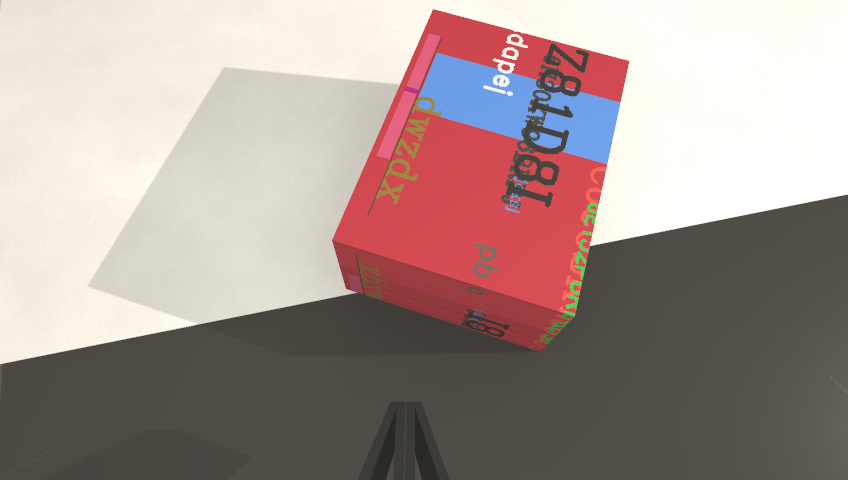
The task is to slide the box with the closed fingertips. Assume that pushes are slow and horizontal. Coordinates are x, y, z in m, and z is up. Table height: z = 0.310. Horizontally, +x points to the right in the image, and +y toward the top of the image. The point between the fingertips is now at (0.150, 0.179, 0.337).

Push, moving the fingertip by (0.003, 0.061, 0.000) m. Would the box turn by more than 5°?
Yes

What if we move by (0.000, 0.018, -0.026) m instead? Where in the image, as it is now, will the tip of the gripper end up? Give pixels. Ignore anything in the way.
(406, 367)

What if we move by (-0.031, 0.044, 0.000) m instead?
(293, 250)
